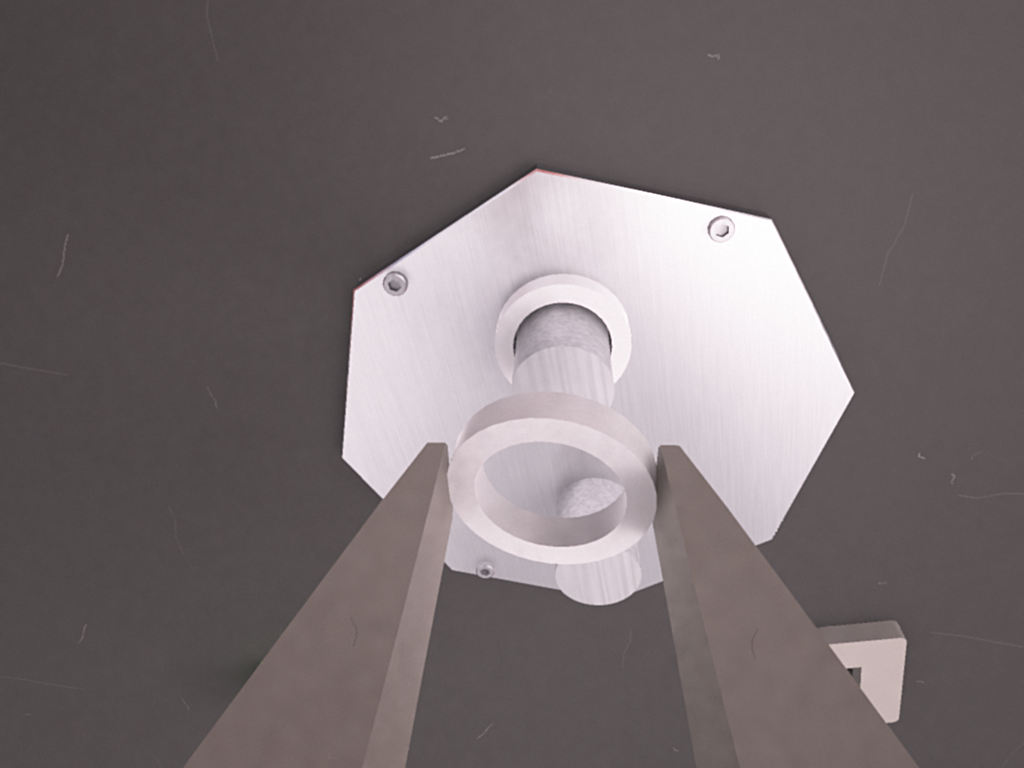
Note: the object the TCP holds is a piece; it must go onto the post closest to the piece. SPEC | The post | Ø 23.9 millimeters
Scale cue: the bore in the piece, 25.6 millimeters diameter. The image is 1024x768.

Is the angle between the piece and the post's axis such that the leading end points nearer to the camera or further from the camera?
Nearer
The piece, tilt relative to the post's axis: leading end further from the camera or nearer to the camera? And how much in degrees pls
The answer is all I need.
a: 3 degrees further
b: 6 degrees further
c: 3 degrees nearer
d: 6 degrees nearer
d
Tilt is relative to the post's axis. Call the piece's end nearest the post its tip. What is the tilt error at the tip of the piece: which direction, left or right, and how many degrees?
Right, 6°
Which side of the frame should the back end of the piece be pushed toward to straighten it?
Right
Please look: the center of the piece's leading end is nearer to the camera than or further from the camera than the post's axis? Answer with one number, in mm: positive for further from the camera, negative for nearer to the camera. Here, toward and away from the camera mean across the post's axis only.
-9.1
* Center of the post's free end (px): [562, 391]
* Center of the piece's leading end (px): [554, 468]
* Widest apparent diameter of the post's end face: 103 px
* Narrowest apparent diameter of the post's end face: 86 px
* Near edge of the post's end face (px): [562, 346]
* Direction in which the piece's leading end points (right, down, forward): [0.16, -0.61, 0.77]
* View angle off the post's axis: 33 degrees
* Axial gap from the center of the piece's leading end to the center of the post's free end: 39.4 mm
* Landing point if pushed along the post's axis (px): [555, 357]
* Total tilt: 9 degrees
